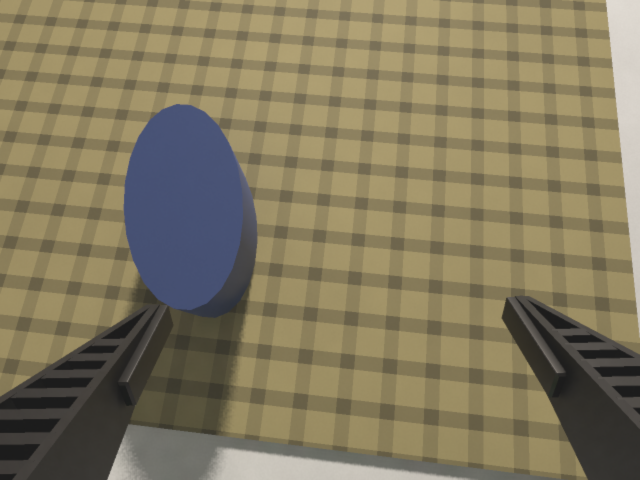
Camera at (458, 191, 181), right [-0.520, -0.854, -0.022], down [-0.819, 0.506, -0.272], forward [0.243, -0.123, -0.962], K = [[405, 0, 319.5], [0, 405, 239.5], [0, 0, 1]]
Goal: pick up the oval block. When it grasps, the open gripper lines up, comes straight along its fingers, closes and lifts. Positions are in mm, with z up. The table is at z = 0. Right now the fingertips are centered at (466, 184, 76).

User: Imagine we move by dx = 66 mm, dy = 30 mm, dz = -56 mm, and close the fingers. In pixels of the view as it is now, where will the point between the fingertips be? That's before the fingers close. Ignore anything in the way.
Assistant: (189, 226)

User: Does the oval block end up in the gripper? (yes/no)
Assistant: yes

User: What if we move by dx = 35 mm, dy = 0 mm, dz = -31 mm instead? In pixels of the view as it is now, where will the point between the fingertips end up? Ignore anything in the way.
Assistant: (281, 234)

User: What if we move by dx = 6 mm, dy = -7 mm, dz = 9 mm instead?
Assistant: (350, 271)

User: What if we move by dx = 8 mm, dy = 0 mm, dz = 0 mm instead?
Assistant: (320, 284)

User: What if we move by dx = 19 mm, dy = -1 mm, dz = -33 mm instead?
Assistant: (307, 271)

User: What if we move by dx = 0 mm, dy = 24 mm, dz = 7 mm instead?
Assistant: (248, 363)

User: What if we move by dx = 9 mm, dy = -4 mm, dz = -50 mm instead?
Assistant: (331, 299)

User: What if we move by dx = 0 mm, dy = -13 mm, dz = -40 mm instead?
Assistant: (366, 302)
